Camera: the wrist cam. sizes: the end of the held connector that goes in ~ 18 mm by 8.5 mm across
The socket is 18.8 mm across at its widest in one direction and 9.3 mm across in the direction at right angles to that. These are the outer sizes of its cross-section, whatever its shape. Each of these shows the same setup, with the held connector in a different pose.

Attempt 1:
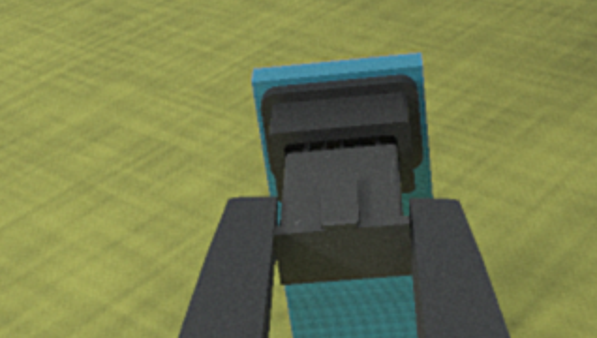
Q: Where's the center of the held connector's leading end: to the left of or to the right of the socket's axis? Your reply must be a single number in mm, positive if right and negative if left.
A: 0
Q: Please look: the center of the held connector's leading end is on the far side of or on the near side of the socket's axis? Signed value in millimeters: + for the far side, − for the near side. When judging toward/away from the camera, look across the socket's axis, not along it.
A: 0
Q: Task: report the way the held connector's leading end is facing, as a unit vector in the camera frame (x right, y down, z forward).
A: [0.04, -0.45, 0.89]

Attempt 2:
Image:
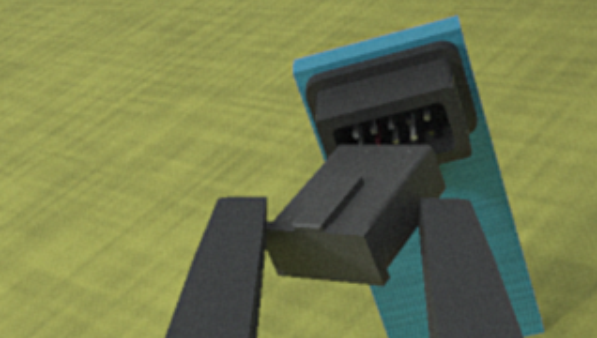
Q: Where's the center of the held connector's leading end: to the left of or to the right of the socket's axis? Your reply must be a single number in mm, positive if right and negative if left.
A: -1
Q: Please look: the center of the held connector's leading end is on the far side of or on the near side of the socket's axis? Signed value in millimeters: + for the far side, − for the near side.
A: 2
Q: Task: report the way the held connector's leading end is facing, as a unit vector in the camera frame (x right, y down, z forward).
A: [0.52, -0.52, 0.68]
